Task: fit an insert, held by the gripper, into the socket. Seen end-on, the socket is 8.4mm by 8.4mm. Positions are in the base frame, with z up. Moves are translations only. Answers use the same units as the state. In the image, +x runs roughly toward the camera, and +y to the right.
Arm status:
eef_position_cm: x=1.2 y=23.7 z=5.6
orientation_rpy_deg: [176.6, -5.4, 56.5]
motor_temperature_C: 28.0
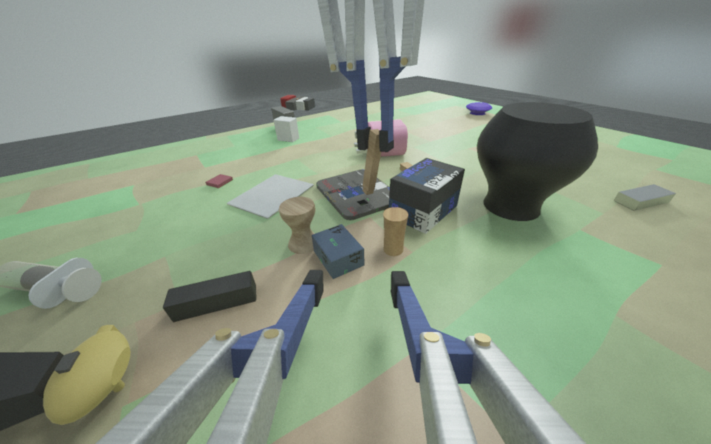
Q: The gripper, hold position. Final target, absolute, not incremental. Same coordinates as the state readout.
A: x=1.2 y=23.7 z=5.6
